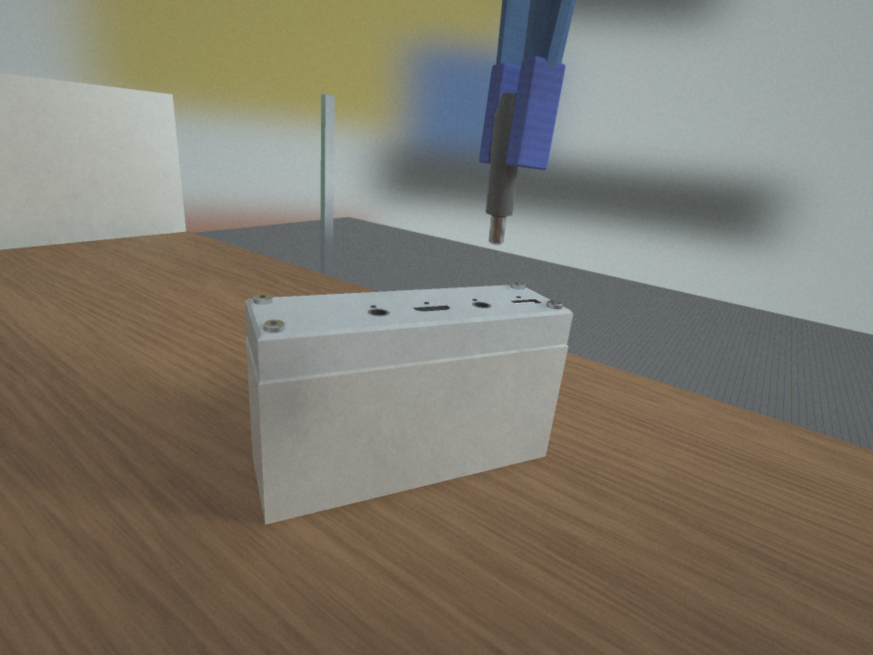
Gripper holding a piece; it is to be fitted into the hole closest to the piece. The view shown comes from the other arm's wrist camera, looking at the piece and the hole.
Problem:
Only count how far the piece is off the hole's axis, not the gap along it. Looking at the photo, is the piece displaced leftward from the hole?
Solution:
No
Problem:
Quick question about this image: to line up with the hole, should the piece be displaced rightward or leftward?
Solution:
It should be displaced leftward.
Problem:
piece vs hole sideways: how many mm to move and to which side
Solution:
2.2 mm, left
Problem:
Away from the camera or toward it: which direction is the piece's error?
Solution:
Toward the camera.
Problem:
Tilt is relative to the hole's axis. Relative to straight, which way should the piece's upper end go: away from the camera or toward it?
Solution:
Its upper end should go away from the camera.
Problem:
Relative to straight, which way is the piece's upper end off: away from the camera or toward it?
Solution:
Its upper end is off toward the camera.
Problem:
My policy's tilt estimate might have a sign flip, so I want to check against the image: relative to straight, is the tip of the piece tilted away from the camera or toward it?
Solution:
The tip is tilted away from the camera.
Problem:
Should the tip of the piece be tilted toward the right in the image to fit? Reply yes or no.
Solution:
no
